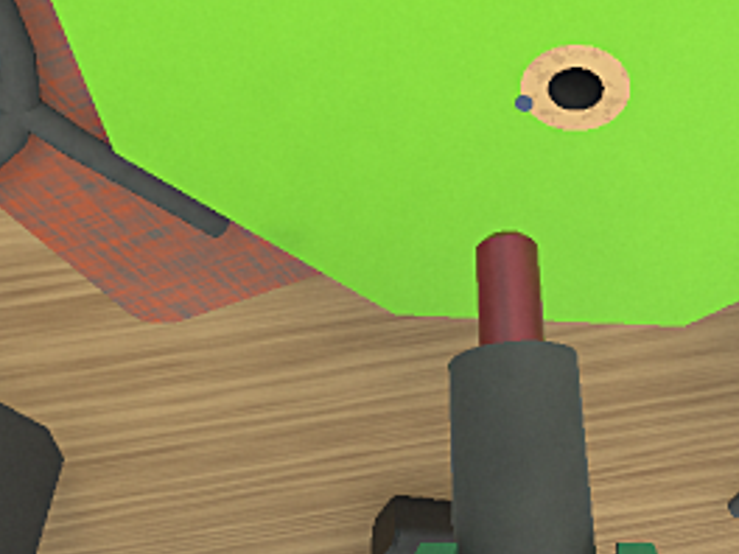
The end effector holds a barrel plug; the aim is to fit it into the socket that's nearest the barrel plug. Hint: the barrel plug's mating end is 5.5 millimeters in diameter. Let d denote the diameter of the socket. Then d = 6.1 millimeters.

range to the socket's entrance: 9.4 cm
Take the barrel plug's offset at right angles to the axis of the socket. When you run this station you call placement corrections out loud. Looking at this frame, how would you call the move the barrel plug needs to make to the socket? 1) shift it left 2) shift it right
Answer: 2
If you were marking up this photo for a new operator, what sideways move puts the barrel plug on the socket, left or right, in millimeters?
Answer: Right, 6.3 mm
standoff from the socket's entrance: 22.6 mm
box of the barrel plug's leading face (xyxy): [484, 230, 527, 248]
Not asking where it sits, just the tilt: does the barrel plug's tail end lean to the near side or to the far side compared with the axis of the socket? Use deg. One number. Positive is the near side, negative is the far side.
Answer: -16
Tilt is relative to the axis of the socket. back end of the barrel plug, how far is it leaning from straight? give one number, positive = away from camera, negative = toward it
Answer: +16°
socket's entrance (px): (575, 89)
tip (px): (506, 240)
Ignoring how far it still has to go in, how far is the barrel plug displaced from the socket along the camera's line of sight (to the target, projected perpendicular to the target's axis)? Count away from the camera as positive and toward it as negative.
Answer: -1.3 mm
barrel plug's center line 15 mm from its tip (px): (516, 408)
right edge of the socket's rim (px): (603, 90)
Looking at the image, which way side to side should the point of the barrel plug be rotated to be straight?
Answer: Right
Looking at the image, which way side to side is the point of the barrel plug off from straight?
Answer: Left
